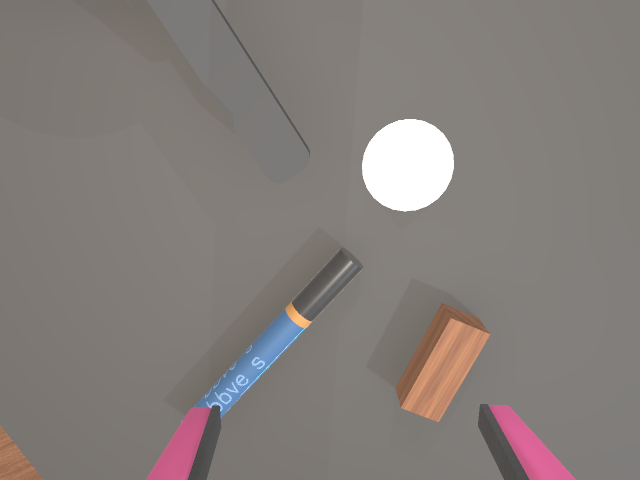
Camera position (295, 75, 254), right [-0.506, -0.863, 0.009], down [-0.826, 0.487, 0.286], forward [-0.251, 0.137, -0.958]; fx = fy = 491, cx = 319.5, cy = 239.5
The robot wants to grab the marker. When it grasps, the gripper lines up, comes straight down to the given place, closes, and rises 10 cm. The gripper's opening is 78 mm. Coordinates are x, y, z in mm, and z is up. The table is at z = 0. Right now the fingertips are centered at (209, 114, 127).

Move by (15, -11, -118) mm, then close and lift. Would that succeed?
No.

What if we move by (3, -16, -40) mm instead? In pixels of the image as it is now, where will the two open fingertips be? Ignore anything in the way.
(271, 325) and (479, 324)

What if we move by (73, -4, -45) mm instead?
(138, 179) and (360, 178)

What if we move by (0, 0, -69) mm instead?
(250, 316) and (428, 315)

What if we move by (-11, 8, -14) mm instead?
(227, 424) and (458, 422)

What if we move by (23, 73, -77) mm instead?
(92, 342) and (261, 341)

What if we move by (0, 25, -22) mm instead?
(172, 408) and (394, 407)
